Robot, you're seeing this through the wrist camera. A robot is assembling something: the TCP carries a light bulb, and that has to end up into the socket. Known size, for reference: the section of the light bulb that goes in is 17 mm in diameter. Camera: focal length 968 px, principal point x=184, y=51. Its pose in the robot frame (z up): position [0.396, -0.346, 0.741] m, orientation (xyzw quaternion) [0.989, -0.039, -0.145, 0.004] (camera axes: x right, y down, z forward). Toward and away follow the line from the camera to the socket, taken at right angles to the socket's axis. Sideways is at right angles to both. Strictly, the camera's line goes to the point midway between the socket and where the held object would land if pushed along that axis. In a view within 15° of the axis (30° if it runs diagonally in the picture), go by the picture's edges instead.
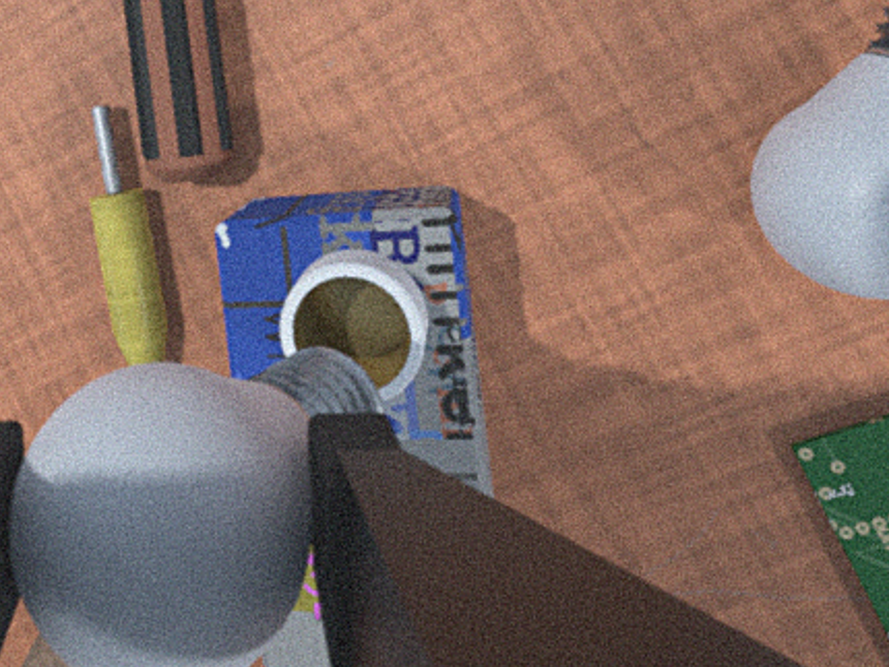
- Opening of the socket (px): x=350, y=335
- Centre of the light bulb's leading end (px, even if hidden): x=331, y=407
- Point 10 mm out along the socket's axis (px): x=342, y=355
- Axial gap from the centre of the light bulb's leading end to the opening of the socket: 20.9 mm
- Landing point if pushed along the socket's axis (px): x=350, y=357
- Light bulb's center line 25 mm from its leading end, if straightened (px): x=299, y=492

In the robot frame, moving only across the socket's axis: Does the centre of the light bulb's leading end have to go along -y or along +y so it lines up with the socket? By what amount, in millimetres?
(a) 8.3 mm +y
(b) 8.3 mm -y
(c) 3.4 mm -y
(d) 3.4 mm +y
d

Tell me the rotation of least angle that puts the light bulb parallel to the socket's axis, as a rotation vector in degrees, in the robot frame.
[1, 21, 0]

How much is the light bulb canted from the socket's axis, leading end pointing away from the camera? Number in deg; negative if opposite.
-8

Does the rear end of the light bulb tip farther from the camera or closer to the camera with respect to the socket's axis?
Farther

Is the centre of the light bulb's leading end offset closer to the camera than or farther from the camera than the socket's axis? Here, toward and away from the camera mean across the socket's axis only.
Farther

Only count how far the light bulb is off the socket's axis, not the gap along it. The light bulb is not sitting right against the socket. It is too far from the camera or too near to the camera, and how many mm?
Too far from the camera, by 3.3 mm.

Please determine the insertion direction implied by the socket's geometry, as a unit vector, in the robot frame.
[0.00, 0.00, -1.00]

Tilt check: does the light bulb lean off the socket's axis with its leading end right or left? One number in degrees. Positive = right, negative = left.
19

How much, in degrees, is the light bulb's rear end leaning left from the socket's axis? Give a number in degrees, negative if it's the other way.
19

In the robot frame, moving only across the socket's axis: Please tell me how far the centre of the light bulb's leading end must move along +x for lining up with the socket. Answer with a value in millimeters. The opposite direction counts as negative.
0.3
